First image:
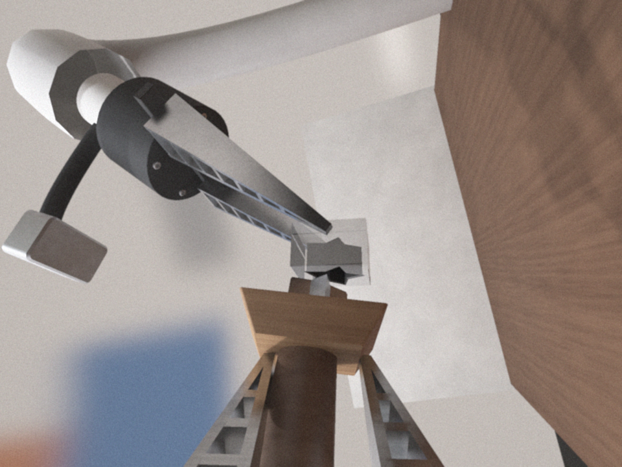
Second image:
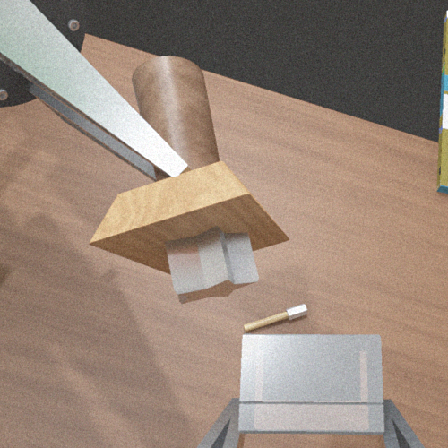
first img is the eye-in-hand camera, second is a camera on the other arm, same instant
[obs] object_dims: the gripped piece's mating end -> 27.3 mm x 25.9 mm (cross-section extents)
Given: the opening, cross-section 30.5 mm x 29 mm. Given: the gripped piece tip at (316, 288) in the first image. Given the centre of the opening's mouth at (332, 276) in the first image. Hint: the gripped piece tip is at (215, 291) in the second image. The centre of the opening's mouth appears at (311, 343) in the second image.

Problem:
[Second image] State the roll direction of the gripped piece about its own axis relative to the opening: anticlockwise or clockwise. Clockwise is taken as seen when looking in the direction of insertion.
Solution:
Clockwise
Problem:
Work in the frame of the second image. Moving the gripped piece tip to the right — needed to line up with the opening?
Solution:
Yes
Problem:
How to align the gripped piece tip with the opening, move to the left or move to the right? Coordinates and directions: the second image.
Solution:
Right
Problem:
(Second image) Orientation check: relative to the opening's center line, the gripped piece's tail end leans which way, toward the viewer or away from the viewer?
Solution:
Toward
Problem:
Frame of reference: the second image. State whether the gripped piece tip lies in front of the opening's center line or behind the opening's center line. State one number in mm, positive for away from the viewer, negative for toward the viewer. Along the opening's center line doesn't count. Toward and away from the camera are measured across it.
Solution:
-0.9
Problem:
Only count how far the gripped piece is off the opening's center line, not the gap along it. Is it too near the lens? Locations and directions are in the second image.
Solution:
Yes
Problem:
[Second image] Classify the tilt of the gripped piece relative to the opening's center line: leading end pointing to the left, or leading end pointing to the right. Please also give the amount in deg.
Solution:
Right, 15 degrees
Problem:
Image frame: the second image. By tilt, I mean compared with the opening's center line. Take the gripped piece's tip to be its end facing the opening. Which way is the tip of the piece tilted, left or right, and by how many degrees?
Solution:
Right, 15 degrees
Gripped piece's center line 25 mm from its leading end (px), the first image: (309, 340)
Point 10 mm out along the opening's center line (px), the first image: (332, 294)
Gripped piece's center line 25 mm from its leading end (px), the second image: (198, 217)
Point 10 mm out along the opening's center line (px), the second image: (311, 311)
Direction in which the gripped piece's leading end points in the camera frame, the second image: [0.25, 0.93, -0.26]
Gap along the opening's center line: 15.3 mm
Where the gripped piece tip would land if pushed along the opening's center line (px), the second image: (211, 341)
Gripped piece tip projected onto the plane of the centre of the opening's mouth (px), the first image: (317, 257)
